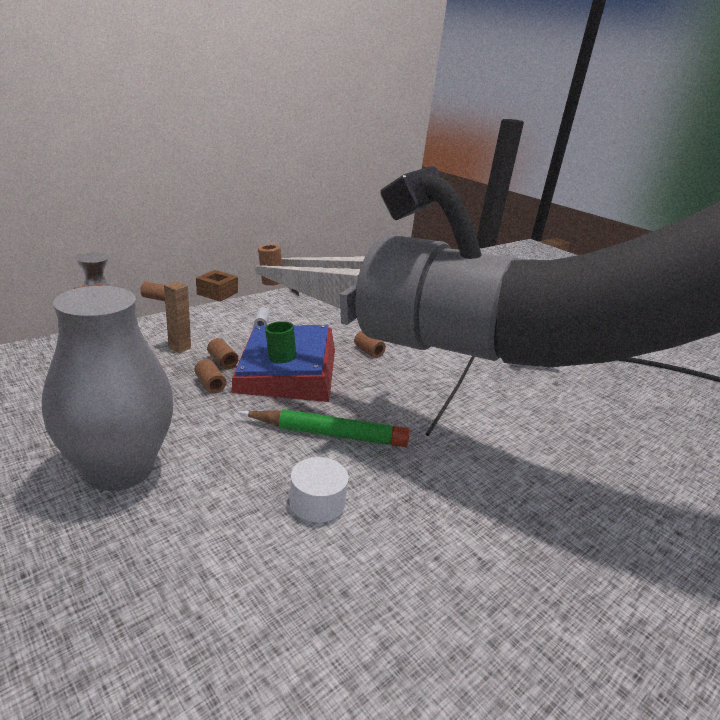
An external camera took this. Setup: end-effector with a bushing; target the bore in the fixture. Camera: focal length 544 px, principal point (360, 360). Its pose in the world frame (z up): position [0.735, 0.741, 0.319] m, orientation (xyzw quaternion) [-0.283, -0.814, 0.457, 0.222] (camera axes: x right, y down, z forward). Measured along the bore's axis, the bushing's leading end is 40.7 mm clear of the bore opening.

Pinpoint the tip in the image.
(273, 281)

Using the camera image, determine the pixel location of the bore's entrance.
(279, 327)

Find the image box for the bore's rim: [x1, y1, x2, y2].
[267, 322, 291, 332]

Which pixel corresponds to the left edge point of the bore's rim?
(267, 328)

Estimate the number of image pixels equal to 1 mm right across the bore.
1.1

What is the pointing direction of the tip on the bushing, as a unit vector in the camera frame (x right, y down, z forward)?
[0.03, 0.87, 0.48]

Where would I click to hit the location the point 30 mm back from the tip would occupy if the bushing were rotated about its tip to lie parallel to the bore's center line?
(269, 248)

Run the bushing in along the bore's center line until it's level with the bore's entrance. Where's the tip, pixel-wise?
(277, 323)

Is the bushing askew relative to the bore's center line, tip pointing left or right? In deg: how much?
0.0°

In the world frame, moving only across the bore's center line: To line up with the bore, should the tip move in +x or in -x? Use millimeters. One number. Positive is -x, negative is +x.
-3.6

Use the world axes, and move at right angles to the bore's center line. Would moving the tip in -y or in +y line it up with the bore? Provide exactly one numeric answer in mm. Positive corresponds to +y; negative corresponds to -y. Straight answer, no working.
7.9

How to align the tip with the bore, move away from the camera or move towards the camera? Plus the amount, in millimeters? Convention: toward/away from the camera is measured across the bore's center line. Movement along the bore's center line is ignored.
Towards, 8.6 mm

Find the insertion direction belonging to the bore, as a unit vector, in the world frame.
[-0.10, 0.09, -0.99]

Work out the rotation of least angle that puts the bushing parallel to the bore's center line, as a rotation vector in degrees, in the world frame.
[0, 0, 0]
